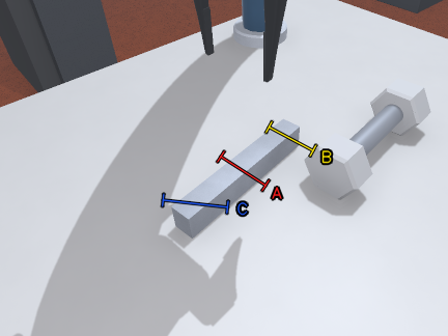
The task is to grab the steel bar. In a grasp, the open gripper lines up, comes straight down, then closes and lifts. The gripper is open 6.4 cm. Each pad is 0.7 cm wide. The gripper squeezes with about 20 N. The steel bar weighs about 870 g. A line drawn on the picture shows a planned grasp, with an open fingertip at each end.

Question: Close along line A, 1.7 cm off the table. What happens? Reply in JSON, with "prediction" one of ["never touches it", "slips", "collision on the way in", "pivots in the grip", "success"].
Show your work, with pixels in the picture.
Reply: Open fingertips: (220, 156) and (265, 185)
Way in: clear.
The fingers overlap it by 1.1 cm from their tips.
Width at the pads: 2.3 cm
Once gripped, the pads press on it head-on.
Weight: about 870 g
Center of mass: (242, 172), 0.0 cm horizontally from the middle of where it's gripped
The pads can hold that.
Answer: {"prediction": "success"}
